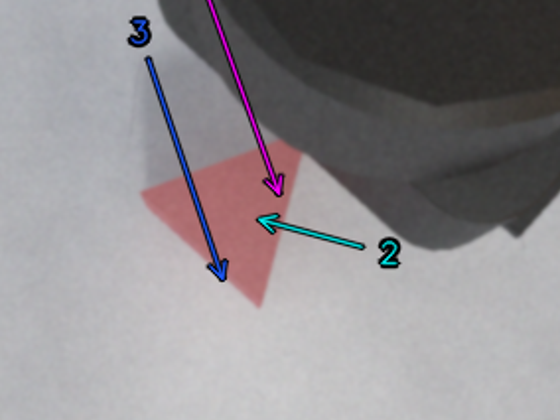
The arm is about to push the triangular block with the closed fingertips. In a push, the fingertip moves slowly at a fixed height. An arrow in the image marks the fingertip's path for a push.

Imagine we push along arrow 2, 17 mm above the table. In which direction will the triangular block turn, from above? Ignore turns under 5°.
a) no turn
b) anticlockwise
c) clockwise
a

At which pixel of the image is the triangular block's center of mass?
(236, 215)

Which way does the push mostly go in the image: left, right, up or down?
left

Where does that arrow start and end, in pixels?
From (362, 247) to (259, 219)
